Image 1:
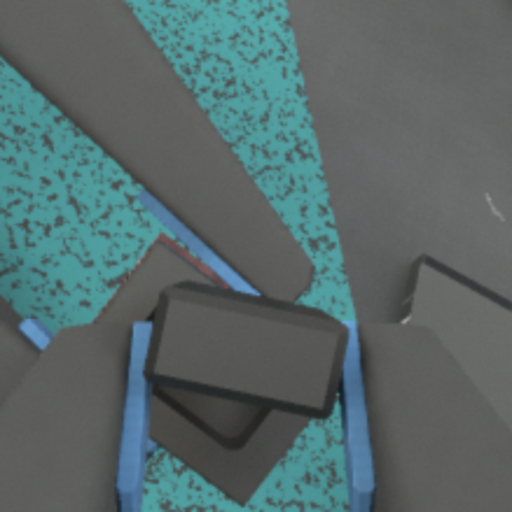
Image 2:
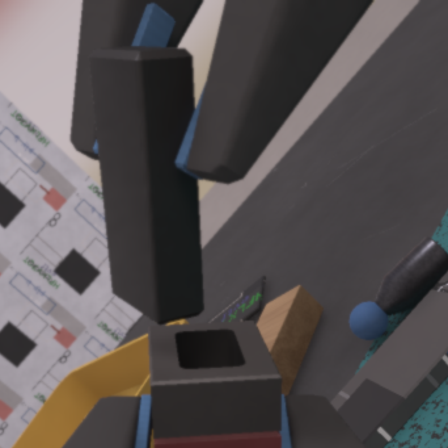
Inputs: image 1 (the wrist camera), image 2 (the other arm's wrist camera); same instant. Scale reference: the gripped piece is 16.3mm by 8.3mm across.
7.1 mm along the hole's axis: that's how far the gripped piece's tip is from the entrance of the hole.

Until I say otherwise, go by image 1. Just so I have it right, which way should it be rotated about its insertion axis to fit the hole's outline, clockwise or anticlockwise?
Clockwise

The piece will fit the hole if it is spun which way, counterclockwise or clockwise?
clockwise

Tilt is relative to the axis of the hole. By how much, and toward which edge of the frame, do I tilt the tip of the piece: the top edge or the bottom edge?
3° toward the top edge

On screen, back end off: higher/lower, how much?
Higher, 3°
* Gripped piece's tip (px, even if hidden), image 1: (245, 330)
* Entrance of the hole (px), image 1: (200, 376)
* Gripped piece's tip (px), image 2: (157, 306)

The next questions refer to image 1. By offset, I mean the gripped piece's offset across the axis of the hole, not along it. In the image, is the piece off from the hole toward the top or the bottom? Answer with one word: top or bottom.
top

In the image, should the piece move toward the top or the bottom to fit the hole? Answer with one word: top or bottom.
bottom

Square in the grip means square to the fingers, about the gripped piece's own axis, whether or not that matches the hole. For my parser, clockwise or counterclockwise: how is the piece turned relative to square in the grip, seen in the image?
clockwise
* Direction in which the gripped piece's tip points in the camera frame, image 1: [0.02, 0.00, 1.00]

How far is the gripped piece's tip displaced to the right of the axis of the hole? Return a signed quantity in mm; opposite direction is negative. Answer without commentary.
5
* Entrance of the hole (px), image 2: (208, 347)
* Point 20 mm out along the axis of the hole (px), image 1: (203, 404)
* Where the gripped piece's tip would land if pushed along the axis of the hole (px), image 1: (242, 324)
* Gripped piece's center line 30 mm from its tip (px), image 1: (246, 348)
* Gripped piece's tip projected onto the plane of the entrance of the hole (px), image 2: (159, 349)
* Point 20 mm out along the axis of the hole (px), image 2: (204, 220)
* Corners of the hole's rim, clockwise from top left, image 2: (174, 331), (233, 328), (247, 366), (179, 369)

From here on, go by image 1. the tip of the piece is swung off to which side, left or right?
right

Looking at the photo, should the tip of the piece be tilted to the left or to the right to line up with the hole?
To the left.
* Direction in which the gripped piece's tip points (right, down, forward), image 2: [0.04, 0.90, 0.44]
